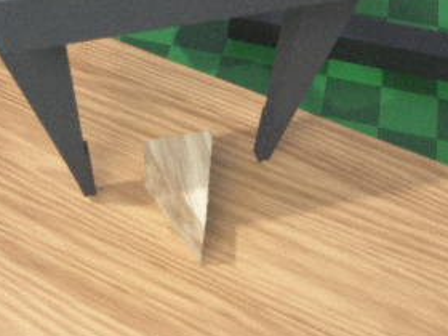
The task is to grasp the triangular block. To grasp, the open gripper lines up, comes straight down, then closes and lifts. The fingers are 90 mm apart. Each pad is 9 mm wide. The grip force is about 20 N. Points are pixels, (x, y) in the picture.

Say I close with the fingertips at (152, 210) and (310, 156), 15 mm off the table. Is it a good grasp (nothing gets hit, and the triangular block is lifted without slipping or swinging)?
Yes
